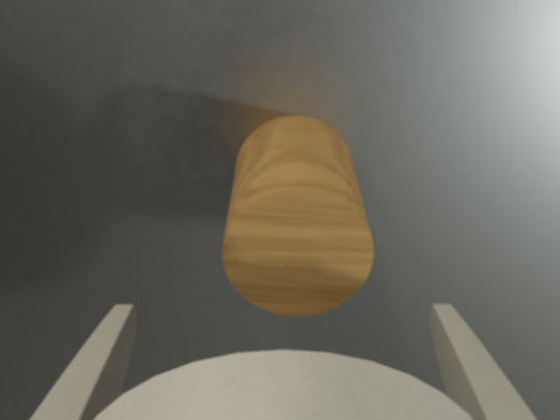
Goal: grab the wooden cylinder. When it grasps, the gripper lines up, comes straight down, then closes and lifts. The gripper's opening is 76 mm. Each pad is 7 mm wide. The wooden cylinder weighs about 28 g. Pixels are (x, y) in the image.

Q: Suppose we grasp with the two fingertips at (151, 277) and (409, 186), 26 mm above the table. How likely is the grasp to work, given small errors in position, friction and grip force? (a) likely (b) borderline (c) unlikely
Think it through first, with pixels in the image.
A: Way in: clear.
The fingers overlap it by 21 mm from their tips.
Width at the pads: 35 mm
Once gripped, the pads press on it head-on.
Weight: about 28 g
Center of mass: (295, 208), 4 mm horizontally from the middle of where it's gripped
The pads can hold that.
Answer: a
